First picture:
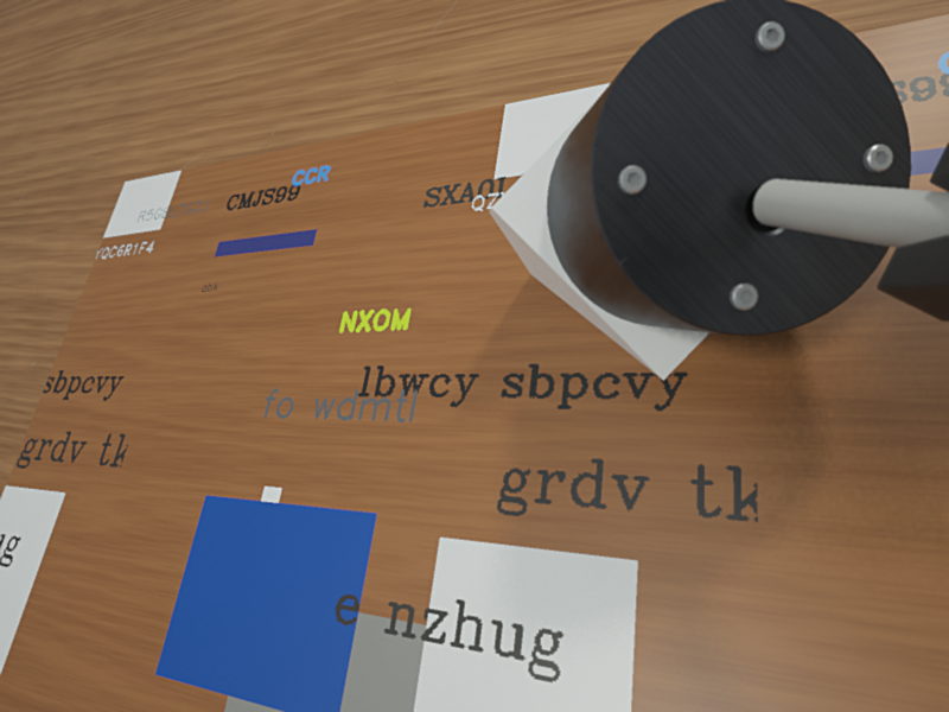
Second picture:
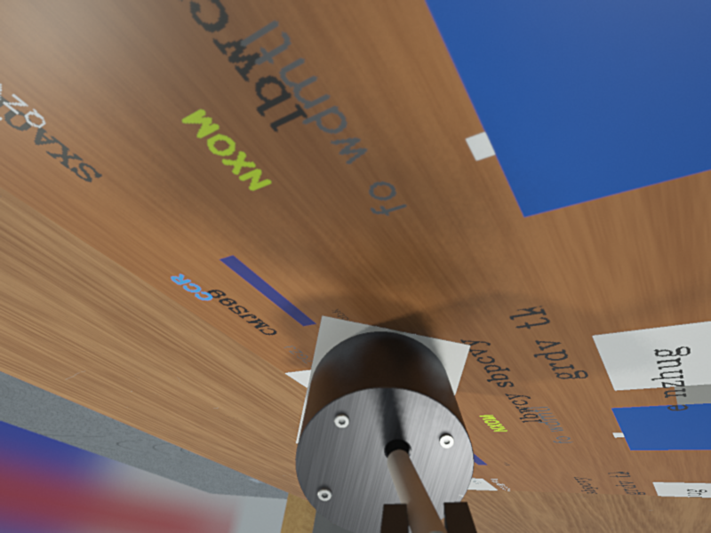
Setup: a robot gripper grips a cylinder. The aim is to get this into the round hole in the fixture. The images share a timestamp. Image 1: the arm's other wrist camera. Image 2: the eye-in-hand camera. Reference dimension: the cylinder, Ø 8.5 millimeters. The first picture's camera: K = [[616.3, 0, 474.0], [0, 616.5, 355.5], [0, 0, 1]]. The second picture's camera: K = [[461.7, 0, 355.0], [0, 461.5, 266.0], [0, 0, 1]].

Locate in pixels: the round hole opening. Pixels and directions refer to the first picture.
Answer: (769, 209)

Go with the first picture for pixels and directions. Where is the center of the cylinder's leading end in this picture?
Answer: (772, 202)

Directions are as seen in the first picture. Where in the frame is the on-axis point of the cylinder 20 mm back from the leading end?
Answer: (859, 213)

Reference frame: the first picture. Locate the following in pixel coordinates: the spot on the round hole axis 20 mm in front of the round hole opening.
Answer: (835, 191)

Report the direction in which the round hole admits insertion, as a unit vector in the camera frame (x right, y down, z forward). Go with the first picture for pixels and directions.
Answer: [-0.07, -0.09, 0.99]

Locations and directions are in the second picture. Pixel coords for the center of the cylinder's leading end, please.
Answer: (398, 462)

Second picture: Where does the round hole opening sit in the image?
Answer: (397, 450)

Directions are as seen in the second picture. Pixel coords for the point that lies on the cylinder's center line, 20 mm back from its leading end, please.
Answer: (410, 489)

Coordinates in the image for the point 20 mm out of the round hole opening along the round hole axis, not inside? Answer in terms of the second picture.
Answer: (402, 492)

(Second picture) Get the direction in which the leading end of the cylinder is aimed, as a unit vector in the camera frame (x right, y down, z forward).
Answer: [-0.08, 0.00, 1.00]

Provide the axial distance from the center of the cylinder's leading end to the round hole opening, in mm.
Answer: 3.8

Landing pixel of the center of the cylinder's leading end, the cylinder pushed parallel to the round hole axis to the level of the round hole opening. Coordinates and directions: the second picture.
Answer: (398, 454)

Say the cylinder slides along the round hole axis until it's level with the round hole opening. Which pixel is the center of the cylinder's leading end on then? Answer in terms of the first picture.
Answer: (762, 205)

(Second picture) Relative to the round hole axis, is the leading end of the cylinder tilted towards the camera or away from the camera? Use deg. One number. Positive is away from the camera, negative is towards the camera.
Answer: 16

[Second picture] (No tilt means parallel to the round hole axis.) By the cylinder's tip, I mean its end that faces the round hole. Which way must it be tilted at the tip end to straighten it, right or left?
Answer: right

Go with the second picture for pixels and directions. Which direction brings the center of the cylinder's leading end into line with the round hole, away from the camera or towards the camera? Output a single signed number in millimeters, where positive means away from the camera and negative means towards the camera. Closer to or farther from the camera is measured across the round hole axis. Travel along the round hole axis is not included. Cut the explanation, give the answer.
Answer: -1.7

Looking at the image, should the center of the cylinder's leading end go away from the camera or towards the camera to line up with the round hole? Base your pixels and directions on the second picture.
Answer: Towards

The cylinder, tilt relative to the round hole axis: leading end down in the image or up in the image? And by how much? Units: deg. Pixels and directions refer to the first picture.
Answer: 16° up
